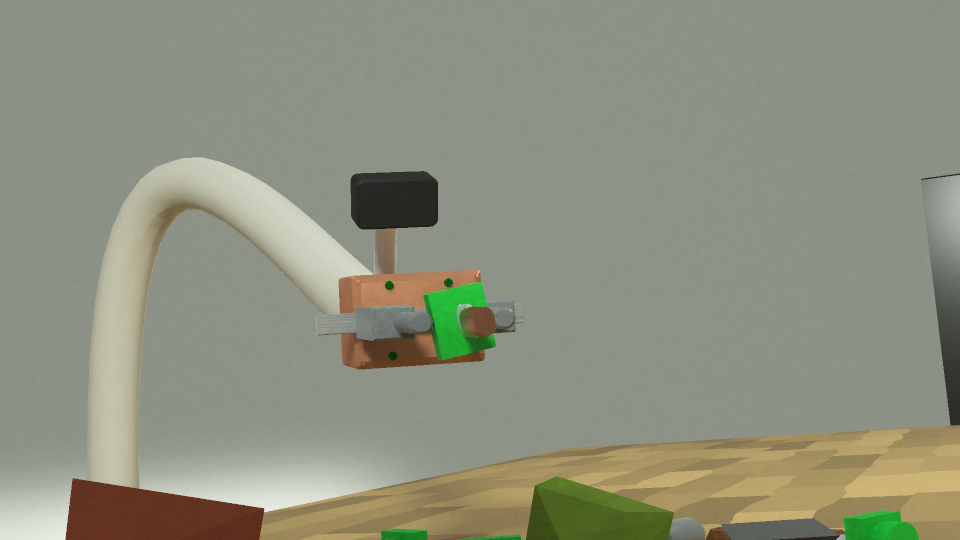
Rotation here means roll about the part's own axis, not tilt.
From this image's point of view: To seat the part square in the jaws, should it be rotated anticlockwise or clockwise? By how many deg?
10° clockwise
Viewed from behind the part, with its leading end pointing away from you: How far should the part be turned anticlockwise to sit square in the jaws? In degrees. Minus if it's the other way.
10
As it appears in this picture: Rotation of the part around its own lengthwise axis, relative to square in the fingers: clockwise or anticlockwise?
Anticlockwise
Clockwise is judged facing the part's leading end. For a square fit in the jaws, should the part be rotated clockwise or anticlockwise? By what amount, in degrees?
10° clockwise
